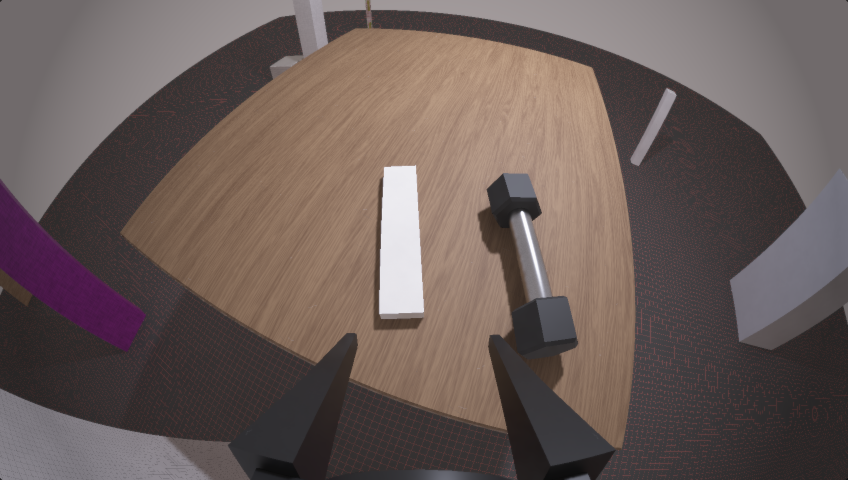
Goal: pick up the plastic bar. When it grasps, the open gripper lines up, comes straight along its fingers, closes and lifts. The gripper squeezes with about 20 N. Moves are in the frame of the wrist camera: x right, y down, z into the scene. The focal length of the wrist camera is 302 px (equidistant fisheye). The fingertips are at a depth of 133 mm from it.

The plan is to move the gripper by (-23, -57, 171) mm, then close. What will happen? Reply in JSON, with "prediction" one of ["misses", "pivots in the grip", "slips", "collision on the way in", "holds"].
{"prediction": "holds"}

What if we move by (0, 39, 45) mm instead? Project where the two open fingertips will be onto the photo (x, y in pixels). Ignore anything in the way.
(375, 373) and (471, 374)

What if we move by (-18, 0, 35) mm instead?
(339, 318) and (444, 321)

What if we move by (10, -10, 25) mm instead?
(385, 308) and (498, 308)

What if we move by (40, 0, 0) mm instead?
(444, 340) and (566, 334)
